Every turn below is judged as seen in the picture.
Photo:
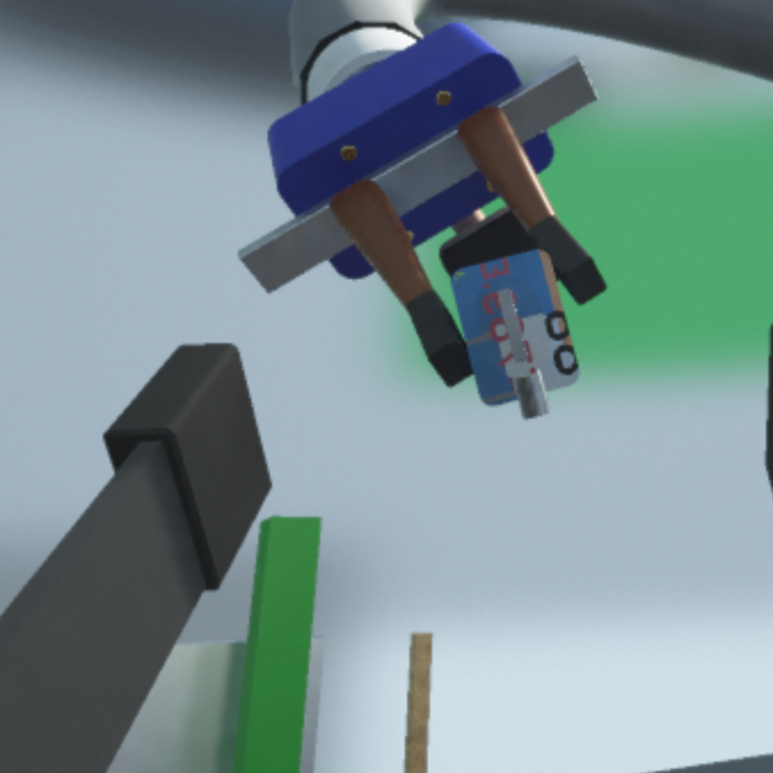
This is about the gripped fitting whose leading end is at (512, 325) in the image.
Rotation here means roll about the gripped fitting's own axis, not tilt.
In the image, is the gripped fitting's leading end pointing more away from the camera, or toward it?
Toward
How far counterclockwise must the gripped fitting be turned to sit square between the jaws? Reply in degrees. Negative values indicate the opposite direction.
17
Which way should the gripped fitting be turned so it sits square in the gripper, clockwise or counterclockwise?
Counterclockwise
